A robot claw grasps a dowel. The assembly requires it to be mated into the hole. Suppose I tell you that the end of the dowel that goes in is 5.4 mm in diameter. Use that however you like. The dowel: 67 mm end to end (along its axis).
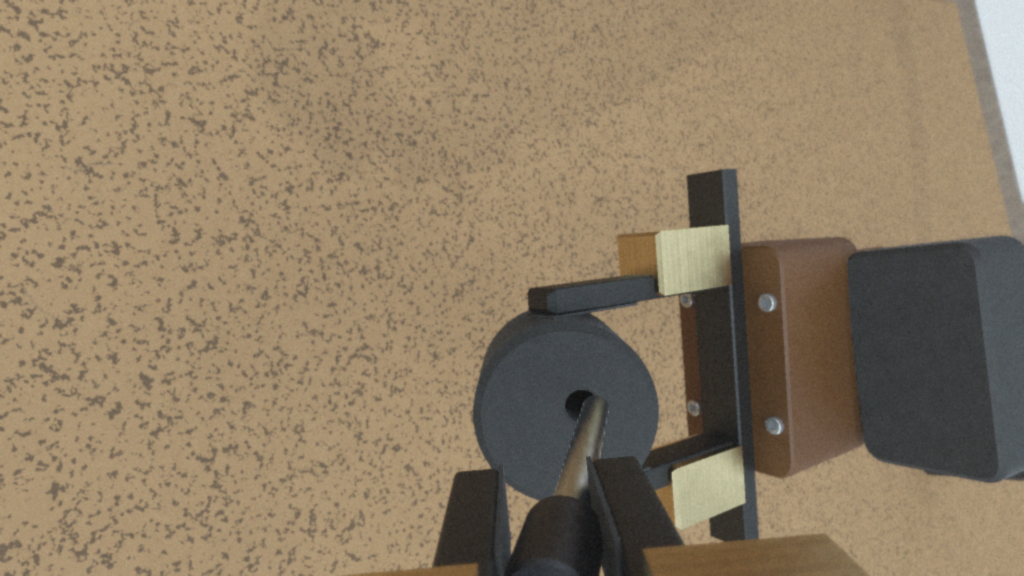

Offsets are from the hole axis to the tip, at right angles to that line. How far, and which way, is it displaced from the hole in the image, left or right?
1 mm right
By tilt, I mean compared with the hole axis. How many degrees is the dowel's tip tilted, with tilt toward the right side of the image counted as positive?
11°
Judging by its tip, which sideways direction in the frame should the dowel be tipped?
Left
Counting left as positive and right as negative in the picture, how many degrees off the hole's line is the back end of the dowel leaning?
11°
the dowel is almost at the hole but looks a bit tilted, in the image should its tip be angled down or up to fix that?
its tip should be angled down.
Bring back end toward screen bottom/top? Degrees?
Toward screen top, 3°
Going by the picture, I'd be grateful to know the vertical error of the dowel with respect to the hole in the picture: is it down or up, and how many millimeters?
Up, 3 mm
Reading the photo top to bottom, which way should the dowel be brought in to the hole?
Toward the bottom
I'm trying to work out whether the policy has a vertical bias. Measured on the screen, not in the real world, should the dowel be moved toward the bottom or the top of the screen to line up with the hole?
Bottom
